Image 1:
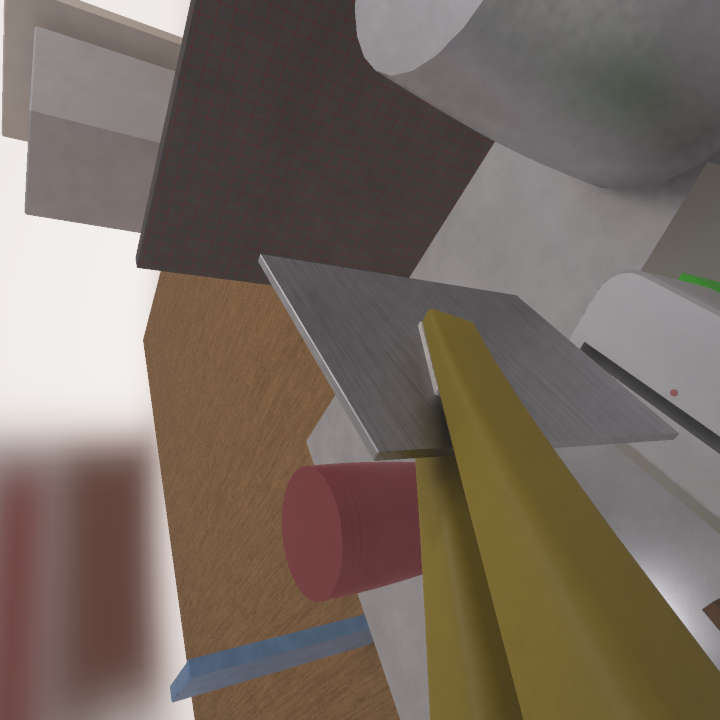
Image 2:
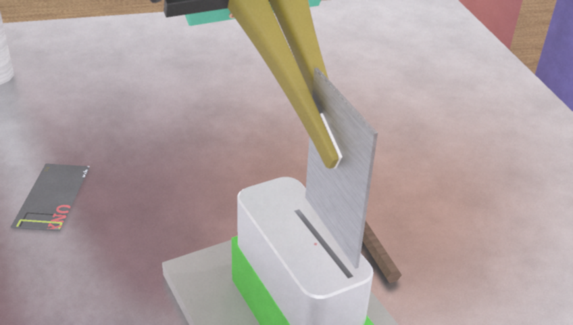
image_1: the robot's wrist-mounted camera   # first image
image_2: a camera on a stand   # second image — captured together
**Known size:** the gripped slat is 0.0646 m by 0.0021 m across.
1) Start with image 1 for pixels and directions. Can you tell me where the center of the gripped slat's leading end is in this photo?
[584, 357]

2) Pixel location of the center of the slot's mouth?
[664, 405]

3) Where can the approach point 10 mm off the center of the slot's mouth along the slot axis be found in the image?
[646, 406]

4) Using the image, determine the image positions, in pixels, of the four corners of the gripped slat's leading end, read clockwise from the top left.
[518, 296], [677, 431], [671, 437], [515, 301]

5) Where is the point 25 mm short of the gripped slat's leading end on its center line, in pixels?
[526, 352]

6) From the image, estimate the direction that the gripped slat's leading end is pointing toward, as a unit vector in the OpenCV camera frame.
[0.84, 0.05, 0.53]

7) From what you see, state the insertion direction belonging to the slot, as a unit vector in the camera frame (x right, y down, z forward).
[0.84, 0.05, 0.53]

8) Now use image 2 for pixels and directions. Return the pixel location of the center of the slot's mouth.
[322, 241]

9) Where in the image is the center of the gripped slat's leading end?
[330, 230]

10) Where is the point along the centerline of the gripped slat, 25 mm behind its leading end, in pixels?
[333, 197]

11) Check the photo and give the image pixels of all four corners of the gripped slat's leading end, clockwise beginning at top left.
[305, 198], [308, 197], [357, 267], [354, 268]

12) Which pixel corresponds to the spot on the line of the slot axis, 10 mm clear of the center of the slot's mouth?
[323, 230]

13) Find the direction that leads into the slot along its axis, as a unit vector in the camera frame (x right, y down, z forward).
[-0.03, 0.79, 0.61]

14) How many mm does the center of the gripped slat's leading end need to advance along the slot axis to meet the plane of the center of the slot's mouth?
24.8 mm

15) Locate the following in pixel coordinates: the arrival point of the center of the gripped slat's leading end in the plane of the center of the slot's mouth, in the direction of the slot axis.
[327, 261]

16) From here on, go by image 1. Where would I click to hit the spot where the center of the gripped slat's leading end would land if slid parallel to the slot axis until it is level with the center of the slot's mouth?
[632, 360]

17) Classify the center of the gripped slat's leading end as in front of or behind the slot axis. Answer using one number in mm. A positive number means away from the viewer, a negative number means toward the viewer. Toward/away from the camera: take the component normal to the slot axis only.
10.0

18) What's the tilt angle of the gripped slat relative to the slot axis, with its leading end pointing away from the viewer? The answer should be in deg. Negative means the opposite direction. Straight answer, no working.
0

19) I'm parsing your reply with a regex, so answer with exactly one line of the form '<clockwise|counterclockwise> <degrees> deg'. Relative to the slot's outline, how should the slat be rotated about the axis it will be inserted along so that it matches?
counterclockwise 4 deg

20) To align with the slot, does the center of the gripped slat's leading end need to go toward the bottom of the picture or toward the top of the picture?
down

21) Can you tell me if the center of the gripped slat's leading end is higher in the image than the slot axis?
yes
